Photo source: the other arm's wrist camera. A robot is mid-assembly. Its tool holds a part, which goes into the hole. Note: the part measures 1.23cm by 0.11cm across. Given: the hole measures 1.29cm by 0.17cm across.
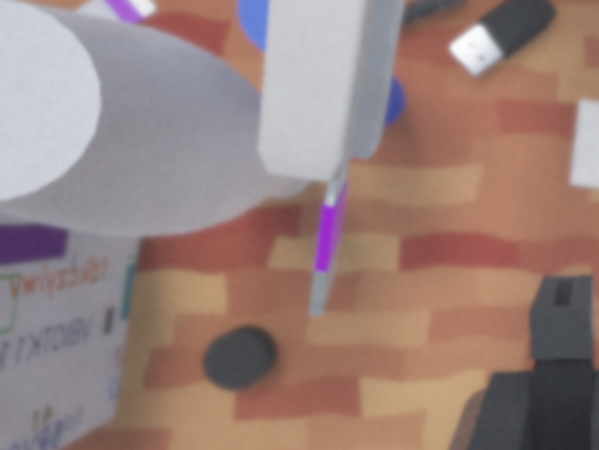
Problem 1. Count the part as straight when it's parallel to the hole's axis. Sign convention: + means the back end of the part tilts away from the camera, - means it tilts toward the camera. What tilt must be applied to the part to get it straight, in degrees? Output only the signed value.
+6
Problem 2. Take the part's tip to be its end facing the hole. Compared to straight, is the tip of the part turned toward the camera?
No
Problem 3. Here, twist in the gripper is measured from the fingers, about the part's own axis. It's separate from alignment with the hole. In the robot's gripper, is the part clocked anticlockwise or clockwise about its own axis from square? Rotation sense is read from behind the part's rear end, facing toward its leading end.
anticlockwise
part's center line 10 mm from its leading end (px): (336, 191)
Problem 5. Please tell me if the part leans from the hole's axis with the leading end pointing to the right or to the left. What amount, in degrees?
left, 10 deg
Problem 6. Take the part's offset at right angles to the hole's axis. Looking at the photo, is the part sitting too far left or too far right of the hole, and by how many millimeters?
Too far left, 24 mm
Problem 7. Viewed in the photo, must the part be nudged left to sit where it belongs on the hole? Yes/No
No
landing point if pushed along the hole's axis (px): (324, 323)
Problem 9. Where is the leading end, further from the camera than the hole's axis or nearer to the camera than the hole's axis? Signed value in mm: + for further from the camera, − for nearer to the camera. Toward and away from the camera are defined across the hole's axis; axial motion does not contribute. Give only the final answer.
-7
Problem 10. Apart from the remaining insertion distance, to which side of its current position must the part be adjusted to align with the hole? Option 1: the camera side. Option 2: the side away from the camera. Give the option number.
2
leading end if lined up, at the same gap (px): (563, 265)
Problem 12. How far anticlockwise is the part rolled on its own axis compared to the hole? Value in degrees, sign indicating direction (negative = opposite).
15
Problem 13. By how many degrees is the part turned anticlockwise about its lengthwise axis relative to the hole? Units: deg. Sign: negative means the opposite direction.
15
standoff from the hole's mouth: 3 mm
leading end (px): (323, 293)
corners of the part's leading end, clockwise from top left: (324, 273), (335, 274), (321, 316), (308, 315)
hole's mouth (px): (564, 291)
